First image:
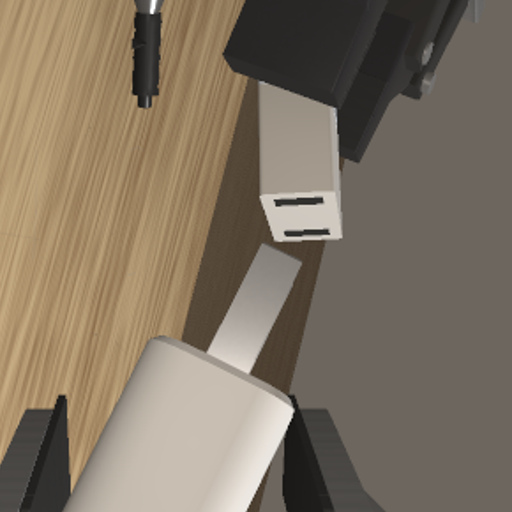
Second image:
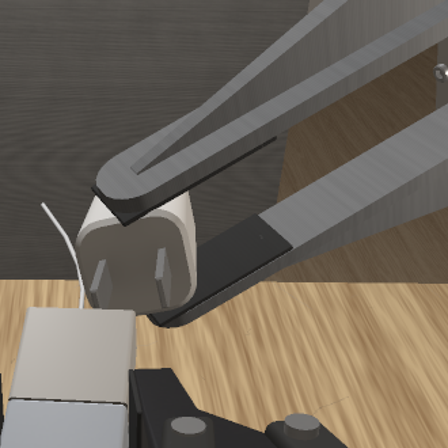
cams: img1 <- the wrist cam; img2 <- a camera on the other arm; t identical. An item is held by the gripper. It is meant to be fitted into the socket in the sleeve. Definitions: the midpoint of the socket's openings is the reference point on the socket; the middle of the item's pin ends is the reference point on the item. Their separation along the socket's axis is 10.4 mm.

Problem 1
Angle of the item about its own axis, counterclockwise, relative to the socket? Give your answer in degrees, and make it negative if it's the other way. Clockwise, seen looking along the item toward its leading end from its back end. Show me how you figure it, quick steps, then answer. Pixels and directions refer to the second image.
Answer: Across its leading end, its midline runs from (93, 306) to (166, 292)
Matched to the socket, that would run from (92, 298) to (166, 300)
So it's rolled about 13° clockwise
=> -13
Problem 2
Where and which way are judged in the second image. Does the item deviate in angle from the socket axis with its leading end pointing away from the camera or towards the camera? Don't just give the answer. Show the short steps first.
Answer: Leading end at (129, 299)
50 mm back along its center line: (143, 225)
If it were straight, that would be at (144, 139)
The difference has a component of 72.1 px away from the camera
At about 3.29 px/mm, that's 72.1 / 3.29 = 21.9 mm
Its back end leans asin(21.9 / 50) = 26° that way, so its leading end points towards the camera
=> towards
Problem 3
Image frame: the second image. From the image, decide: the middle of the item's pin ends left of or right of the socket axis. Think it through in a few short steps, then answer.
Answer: Leading end at (129, 299), socket at (82, 329)
Gap along the axis ≈ 10.4 mm
Pushed straight in, it lands at (125, 341)
Its miss has a component of 43.8 px right
Scale that way ≈ 5.52 px/mm
Offset = 43.8 / 5.52 = 7.9 mm
=> right
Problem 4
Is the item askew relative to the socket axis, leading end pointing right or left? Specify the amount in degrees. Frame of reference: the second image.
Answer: 3° left
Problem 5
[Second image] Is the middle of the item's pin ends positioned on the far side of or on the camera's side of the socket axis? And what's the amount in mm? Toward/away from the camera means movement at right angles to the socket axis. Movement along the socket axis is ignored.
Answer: 2.0 mm to the far side
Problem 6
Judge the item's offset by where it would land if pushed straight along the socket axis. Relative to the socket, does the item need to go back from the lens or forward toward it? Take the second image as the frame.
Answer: Forward toward the lens, 2.0 mm.
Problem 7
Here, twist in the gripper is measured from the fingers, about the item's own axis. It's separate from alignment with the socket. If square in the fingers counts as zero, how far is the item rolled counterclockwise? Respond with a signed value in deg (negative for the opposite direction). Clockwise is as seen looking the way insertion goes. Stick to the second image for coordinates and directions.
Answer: 2
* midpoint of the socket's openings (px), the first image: (303, 217)
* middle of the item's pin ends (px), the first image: (279, 263)
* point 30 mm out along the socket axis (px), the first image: (306, 403)
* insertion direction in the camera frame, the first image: [0.02, -0.99, 0.17]
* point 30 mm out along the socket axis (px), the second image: (98, 217)
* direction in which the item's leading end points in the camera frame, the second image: [-0.12, 0.40, -0.91]
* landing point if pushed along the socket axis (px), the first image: (278, 199)
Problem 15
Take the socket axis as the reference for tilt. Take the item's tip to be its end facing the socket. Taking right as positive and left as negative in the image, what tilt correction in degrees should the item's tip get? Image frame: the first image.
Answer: -26°
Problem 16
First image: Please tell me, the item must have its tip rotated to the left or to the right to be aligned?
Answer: To the left.
